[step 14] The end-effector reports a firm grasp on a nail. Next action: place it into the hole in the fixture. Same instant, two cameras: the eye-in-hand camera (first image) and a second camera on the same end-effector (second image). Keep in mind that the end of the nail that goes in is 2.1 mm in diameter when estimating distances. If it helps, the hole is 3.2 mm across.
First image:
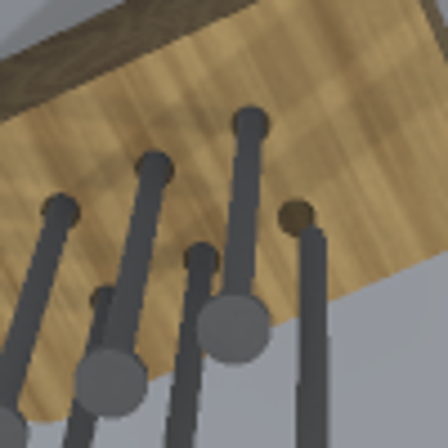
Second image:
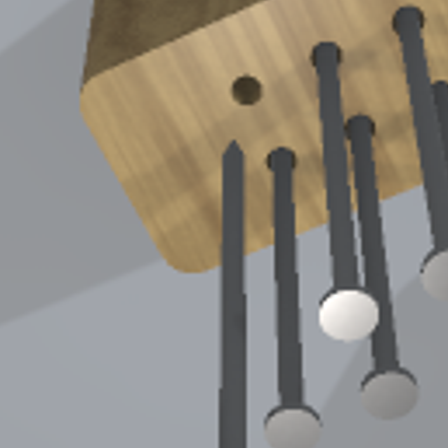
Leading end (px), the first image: (312, 225)
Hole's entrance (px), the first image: (296, 218)
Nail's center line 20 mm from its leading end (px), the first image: (312, 319)
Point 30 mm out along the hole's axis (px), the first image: (294, 358)
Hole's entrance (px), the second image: (246, 90)
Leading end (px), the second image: (233, 140)
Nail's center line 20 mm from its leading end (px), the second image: (233, 253)
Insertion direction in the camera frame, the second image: [0.00, -0.65, 0.76]
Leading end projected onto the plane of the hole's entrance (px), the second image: (233, 106)
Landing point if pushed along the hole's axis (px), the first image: (312, 198)

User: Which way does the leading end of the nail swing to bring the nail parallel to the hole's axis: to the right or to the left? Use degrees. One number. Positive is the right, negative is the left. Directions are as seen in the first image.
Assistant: 0.0

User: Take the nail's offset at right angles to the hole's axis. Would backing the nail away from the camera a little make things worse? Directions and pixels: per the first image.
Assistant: No

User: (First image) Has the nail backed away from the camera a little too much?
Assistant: No

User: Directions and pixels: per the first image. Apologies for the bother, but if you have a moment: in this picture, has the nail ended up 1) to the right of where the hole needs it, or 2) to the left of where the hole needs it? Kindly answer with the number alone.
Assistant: 1

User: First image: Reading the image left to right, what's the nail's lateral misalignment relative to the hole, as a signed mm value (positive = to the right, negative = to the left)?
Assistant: +1.3 mm
